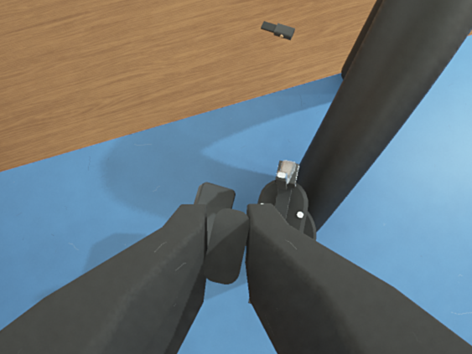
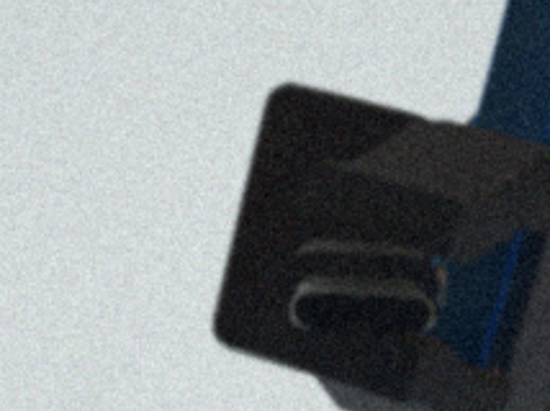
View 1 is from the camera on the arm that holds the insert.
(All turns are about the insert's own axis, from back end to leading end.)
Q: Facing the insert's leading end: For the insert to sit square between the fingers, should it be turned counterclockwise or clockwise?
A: clockwise

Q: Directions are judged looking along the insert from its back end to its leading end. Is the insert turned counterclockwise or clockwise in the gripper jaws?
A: clockwise

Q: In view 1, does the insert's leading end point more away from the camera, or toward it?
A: away
